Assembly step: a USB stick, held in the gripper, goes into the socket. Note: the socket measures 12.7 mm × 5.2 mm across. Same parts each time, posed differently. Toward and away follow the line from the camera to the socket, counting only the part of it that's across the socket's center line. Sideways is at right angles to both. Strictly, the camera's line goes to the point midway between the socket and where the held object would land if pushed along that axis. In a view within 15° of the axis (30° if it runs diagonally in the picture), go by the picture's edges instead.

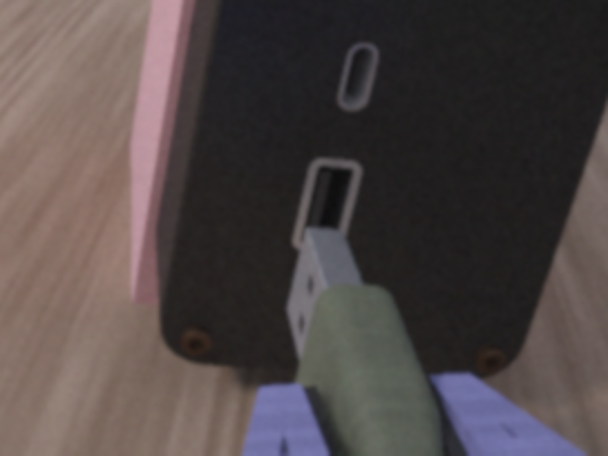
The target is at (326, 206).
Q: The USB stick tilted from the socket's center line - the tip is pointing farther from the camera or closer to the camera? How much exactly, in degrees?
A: 0°
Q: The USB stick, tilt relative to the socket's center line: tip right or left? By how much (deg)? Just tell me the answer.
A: 0°
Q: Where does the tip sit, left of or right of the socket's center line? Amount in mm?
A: Left, 4.1 mm
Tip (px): (314, 269)
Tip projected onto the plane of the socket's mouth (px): (292, 196)

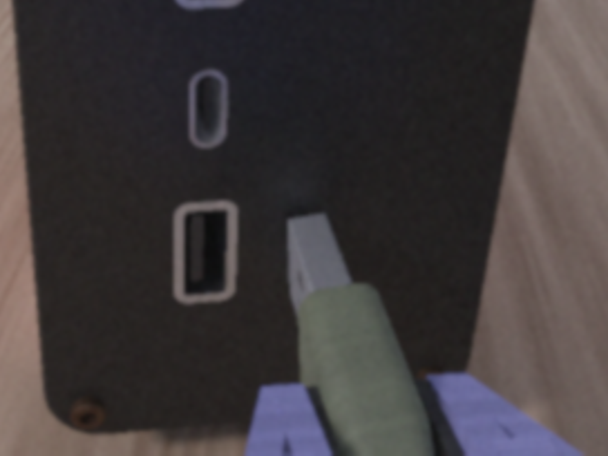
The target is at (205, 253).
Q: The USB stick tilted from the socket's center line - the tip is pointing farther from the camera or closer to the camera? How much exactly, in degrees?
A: Closer, 4°
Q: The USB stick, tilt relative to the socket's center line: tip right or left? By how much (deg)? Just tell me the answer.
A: Left, 1°
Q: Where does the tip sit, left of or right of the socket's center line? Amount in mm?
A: Right, 11.6 mm
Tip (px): (307, 252)
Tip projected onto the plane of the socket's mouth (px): (306, 249)

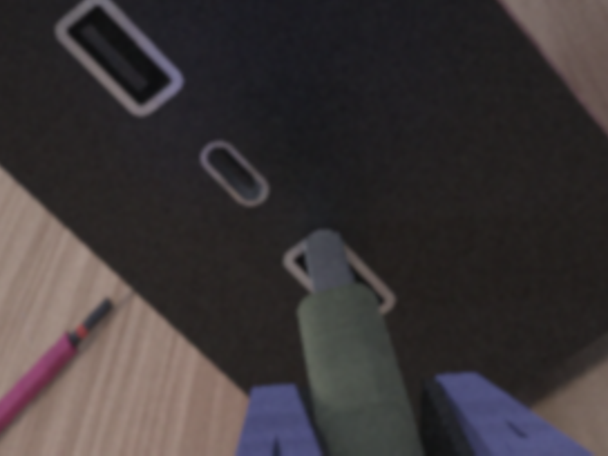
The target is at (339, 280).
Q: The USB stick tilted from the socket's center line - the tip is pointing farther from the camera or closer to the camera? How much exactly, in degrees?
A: Farther, 2°
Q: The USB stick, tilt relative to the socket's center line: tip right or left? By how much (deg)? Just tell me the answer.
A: Right, 1°
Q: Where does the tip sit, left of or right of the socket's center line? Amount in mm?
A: Left, 0.6 mm
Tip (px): (333, 277)
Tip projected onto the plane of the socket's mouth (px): (331, 271)

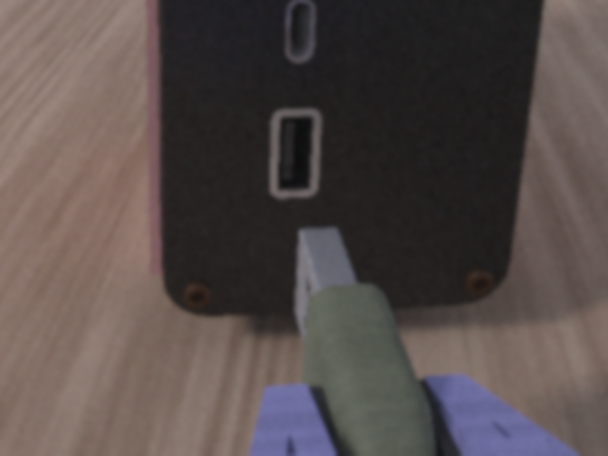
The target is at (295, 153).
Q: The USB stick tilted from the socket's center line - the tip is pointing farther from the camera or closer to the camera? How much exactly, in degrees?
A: Closer, 2°
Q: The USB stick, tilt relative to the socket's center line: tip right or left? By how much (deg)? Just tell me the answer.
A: 0°
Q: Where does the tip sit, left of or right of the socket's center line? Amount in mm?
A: Left, 2.0 mm
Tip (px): (315, 269)
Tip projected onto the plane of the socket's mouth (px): (281, 155)

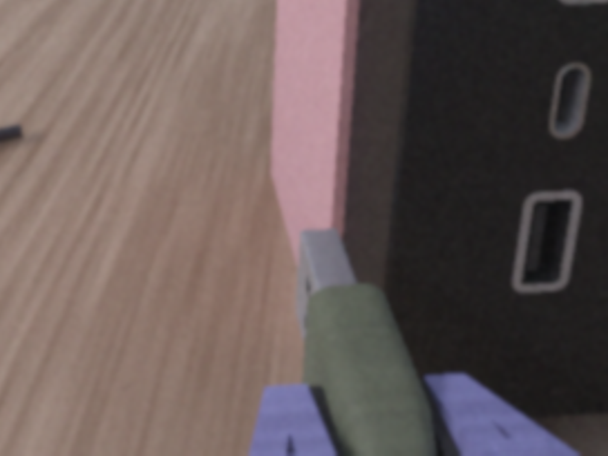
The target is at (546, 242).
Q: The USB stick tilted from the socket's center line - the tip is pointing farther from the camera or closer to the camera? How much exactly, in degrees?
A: 0°
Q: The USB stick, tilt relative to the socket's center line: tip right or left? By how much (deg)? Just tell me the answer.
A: 0°
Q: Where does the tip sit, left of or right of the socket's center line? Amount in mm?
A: Left, 26.4 mm
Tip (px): (315, 269)
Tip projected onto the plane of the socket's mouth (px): (312, 259)

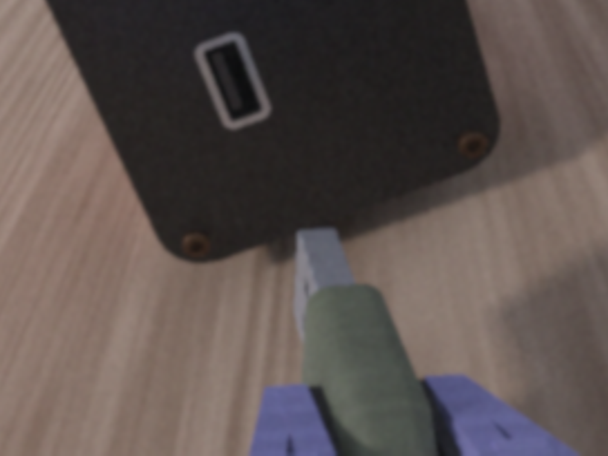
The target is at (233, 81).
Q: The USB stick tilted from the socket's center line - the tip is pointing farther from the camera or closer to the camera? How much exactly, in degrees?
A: 0°
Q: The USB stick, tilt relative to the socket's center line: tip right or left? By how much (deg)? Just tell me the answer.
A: Left, 1°
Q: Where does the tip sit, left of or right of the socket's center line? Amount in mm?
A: Right, 3.5 mm
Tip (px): (313, 270)
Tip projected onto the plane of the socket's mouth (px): (277, 149)

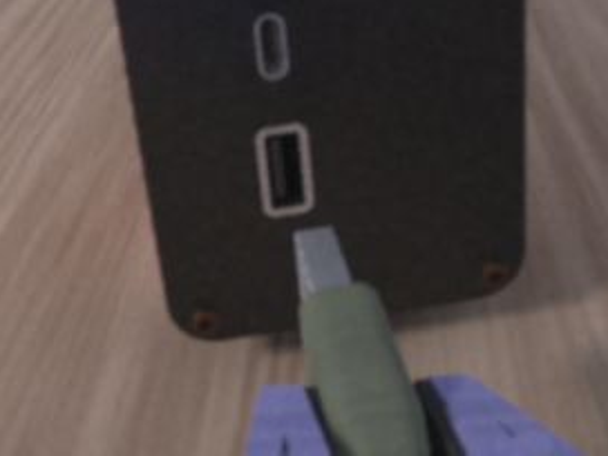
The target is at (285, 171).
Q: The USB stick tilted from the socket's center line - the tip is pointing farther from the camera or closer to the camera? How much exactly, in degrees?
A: 0°
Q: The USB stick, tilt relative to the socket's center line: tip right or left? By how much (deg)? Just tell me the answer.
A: 0°
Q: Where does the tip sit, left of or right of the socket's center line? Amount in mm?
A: Right, 0.2 mm
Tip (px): (317, 269)
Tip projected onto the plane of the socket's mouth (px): (286, 169)

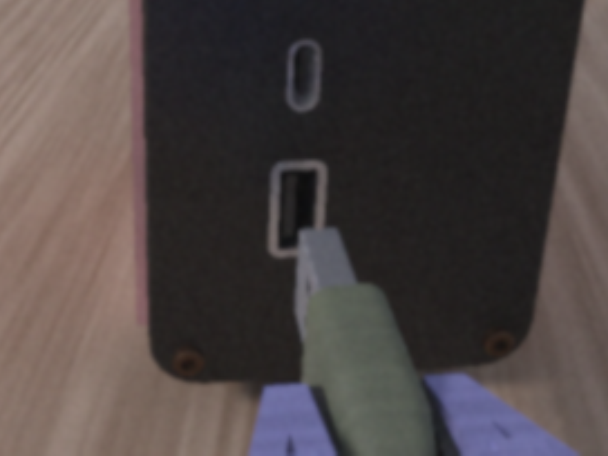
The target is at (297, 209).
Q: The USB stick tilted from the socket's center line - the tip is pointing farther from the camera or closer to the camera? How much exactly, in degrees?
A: 0°
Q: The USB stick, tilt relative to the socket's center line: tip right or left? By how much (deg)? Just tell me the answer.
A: 0°
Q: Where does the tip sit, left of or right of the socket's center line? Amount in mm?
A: 0.0 mm
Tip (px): (315, 269)
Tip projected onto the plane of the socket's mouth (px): (297, 209)
